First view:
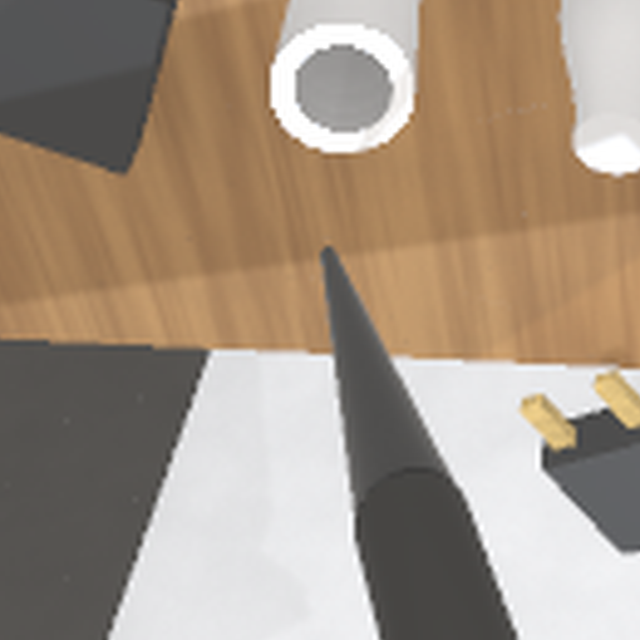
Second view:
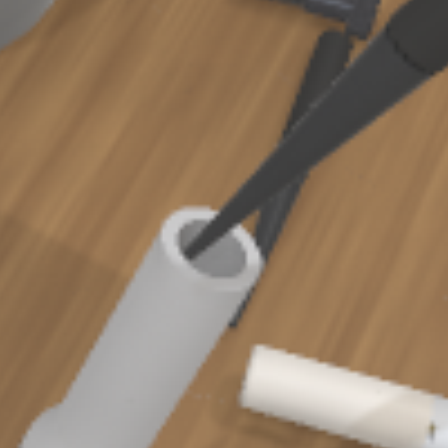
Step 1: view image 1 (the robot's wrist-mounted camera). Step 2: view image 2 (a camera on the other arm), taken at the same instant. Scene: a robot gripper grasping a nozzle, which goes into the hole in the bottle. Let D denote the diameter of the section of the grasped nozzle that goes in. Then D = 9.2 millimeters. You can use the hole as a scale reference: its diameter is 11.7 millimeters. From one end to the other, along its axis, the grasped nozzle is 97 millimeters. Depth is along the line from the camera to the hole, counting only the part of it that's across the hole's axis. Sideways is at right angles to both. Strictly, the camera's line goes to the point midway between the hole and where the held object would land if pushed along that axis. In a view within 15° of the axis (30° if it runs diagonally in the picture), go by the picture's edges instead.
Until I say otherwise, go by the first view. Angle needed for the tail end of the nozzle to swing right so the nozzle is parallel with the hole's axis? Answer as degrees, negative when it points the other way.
-11.4
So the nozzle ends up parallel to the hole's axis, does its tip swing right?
yes
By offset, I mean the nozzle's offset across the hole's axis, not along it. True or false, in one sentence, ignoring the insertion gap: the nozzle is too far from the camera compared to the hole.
True, it is too far from the camera.
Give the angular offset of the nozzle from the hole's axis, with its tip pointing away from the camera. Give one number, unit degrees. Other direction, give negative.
9.3
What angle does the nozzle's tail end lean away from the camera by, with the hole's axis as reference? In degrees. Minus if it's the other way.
-9.3
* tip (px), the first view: (328, 253)
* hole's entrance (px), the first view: (342, 89)
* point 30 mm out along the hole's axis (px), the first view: (321, 235)
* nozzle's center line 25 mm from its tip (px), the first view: (363, 367)
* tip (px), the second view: (188, 254)
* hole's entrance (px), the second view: (211, 248)
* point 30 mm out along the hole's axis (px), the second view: (290, 118)
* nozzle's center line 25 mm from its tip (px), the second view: (296, 154)
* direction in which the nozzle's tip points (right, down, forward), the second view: [-0.55, 0.62, 0.56]
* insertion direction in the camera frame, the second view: [-0.32, 0.70, 0.63]
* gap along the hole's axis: 1.1 cm
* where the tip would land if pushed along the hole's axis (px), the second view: (162, 299)
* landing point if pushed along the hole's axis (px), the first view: (334, 202)
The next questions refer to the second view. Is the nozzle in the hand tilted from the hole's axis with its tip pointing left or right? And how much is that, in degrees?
left, 13.2°
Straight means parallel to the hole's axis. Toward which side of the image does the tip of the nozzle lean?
Left
